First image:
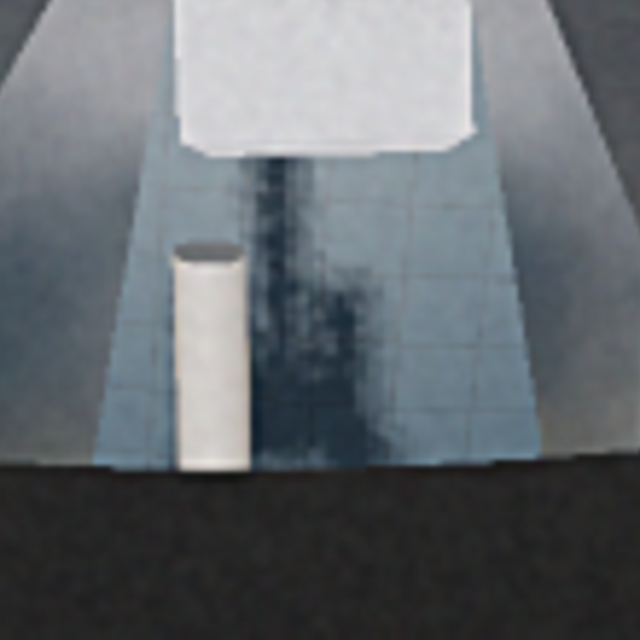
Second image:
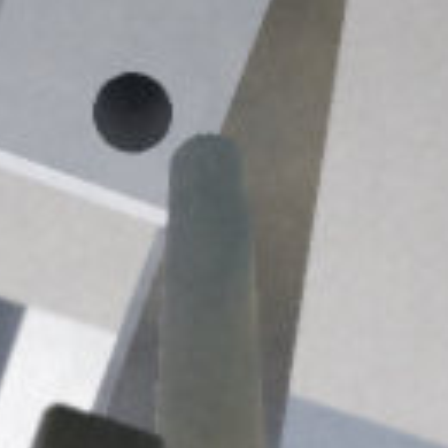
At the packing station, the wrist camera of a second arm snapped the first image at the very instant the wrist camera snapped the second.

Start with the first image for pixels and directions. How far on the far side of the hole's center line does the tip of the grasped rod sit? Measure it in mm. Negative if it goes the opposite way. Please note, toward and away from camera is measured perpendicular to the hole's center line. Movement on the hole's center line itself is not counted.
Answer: +1.2
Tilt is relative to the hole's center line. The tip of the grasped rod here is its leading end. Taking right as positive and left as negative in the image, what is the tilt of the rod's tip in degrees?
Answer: 2°
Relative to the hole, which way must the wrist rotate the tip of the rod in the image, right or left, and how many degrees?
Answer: Left, 2 degrees
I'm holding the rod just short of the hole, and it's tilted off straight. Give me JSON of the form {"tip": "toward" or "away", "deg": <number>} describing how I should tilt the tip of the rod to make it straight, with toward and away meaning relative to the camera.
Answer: {"tip": "toward", "deg": 2}
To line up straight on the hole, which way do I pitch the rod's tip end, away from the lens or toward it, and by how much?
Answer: Toward the lens, 2°
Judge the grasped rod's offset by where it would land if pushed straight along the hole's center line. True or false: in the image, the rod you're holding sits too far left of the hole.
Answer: True
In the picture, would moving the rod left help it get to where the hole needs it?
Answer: No
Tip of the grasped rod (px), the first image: [209, 252]
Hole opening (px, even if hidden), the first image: [283, 127]
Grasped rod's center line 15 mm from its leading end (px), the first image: [213, 422]
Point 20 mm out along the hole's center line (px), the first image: [293, 361]
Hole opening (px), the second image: [132, 113]
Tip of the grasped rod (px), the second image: [208, 172]
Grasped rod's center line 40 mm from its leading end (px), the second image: [209, 442]
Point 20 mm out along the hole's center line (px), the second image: [117, 194]
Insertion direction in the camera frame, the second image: [0.05, -0.53, 0.85]
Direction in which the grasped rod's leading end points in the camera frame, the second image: [0.03, -0.57, 0.82]
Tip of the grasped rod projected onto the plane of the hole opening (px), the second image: [210, 131]
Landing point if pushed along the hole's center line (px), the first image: [203, 124]
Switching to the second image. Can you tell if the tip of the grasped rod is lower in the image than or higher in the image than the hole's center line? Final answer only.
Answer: Lower
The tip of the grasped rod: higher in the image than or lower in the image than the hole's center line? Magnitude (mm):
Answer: Lower, 1.3 mm
